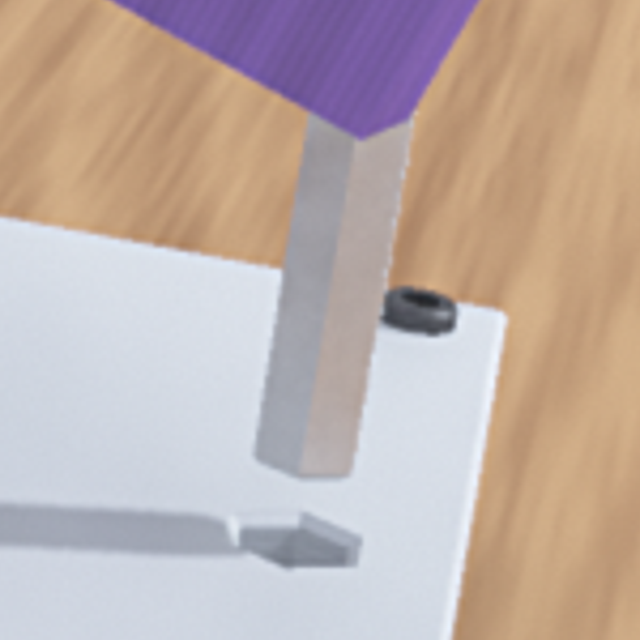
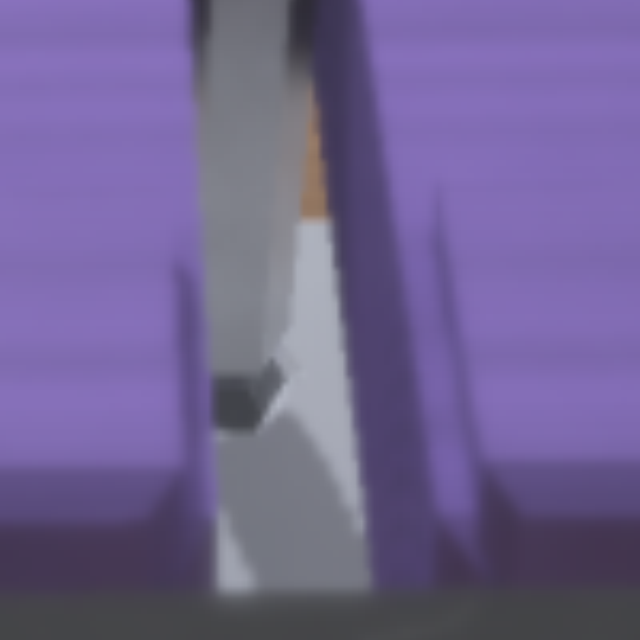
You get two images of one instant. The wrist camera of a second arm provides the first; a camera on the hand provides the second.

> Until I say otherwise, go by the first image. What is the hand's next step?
It's lined up and straight, so push it straight in.
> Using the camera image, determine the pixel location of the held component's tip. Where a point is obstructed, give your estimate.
[303, 461]
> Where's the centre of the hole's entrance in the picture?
[293, 538]
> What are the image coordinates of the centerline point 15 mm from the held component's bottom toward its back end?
[347, 203]
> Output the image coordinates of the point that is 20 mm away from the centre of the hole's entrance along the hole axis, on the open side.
[350, 196]
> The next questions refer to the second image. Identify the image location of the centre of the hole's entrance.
[218, 372]
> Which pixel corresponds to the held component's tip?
[226, 329]
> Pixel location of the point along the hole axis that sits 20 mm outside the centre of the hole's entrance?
[228, 162]
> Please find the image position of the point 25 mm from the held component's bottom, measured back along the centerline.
[241, 43]
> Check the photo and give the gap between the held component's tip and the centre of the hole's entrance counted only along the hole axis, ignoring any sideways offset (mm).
5 mm
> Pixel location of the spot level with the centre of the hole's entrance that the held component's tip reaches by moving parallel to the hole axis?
[223, 374]
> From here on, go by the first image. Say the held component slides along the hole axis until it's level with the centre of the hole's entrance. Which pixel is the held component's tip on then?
[290, 540]
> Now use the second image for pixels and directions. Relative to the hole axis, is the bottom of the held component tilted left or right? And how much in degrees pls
0°
